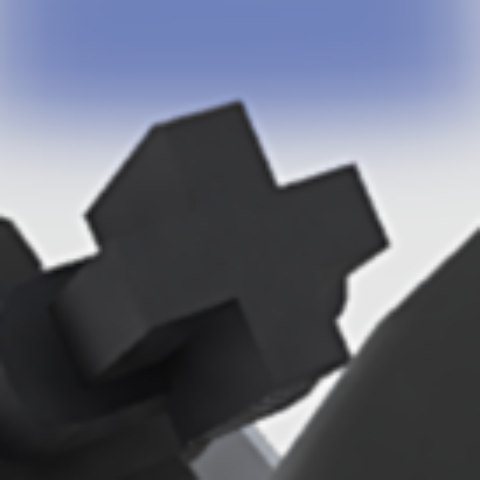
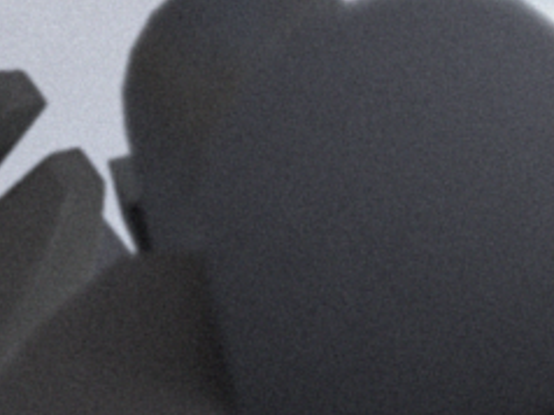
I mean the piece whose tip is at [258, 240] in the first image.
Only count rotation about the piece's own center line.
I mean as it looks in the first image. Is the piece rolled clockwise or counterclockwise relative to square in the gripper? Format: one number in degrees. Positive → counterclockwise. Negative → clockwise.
-11
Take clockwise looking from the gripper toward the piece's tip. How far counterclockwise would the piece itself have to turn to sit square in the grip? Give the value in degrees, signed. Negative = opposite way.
-11
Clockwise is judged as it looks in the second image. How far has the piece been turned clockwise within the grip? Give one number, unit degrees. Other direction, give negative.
-11
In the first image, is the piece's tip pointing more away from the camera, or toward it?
Toward
